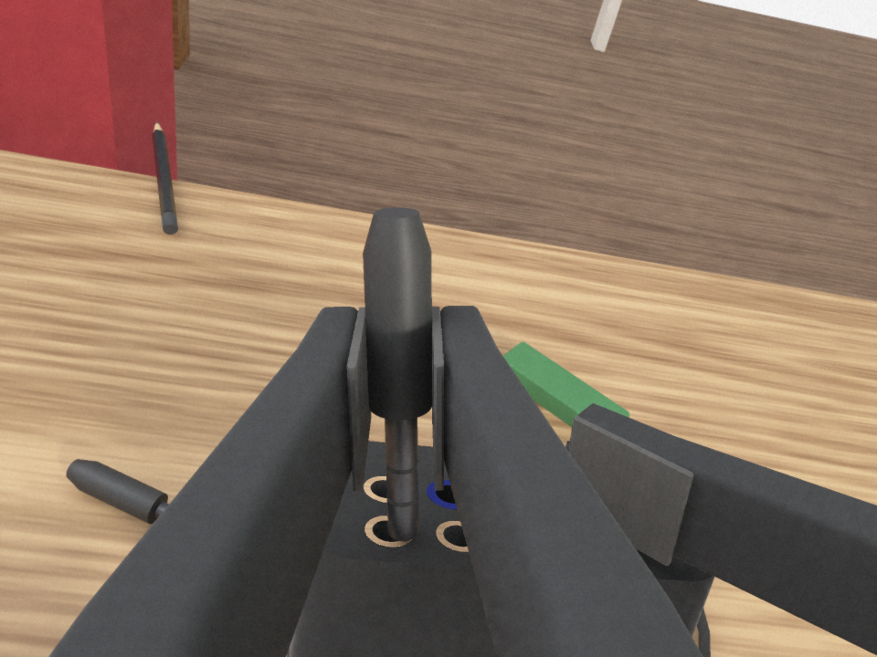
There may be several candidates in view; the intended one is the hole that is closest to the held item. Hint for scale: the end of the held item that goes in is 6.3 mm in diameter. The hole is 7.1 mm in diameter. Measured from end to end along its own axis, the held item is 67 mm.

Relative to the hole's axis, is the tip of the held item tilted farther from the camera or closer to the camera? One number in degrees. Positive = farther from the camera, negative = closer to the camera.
1

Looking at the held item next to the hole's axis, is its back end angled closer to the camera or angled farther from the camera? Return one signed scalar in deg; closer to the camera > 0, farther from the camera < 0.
1

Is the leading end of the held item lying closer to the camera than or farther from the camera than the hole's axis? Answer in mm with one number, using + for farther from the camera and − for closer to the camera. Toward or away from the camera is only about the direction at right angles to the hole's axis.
-1

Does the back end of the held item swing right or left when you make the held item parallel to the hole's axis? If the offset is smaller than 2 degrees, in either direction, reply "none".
Right

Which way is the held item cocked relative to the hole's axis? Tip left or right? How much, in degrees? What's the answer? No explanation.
Right, 10 degrees
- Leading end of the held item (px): [403, 534]
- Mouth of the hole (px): [389, 531]
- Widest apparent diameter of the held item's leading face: 22 px
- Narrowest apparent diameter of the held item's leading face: 13 px
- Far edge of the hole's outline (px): [391, 520]
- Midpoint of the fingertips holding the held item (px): [400, 362]
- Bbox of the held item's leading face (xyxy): [392, 527, 414, 541]

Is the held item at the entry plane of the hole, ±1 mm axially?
Yes
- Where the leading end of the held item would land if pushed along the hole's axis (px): [403, 536]
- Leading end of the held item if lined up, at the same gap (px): [389, 529]
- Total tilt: 10 degrees
